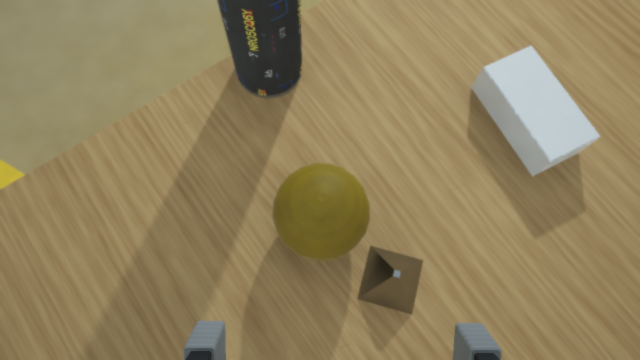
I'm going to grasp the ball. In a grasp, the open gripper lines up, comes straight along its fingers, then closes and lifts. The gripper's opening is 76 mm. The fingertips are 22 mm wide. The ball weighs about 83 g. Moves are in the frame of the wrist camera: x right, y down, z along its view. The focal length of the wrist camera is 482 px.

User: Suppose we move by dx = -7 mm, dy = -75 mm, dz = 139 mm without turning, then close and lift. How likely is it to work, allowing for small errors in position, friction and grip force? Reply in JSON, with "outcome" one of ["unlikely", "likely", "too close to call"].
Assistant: {"outcome": "unlikely"}

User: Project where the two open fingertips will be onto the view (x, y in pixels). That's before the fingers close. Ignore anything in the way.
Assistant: (258, 154) and (379, 155)

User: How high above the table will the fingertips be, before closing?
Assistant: 62 mm

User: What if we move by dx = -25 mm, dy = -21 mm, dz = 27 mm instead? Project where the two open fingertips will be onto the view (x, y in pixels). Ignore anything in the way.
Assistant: (176, 274) and (370, 276)

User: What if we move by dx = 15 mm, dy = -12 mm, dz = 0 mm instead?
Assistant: (271, 320) and (497, 322)

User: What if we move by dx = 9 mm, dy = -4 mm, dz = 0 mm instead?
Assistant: (254, 344) and (480, 345)
